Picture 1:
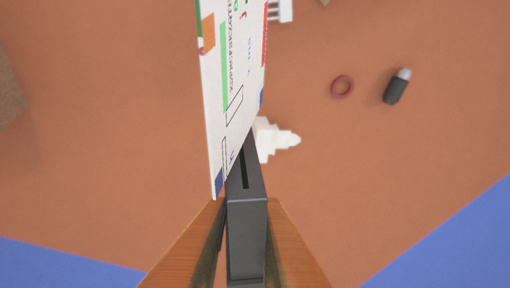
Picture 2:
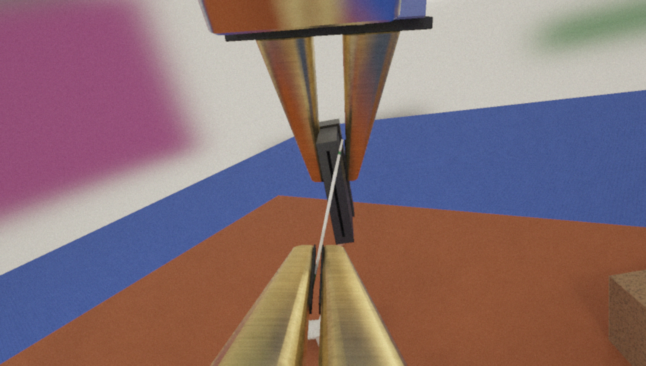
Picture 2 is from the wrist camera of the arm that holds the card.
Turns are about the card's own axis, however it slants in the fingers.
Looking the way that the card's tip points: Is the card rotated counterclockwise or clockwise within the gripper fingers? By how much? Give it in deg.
Clockwise, 12 degrees
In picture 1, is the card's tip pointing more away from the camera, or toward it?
Away
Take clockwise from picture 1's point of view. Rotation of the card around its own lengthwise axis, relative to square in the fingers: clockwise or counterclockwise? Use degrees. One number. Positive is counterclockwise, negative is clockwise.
-12
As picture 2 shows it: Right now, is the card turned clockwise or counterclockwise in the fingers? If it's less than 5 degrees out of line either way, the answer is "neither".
Clockwise
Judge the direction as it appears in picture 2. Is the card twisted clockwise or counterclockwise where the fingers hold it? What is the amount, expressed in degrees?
Clockwise, 12 degrees
